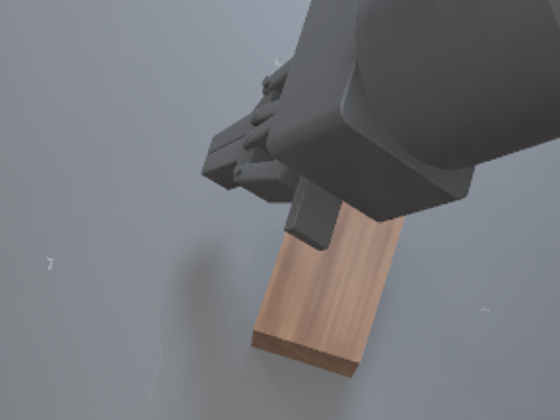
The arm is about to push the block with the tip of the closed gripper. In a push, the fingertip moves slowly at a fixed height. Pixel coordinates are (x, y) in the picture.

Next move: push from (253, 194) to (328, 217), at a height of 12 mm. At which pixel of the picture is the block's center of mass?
(327, 280)

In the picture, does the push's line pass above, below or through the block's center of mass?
Above it

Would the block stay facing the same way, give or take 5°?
No.
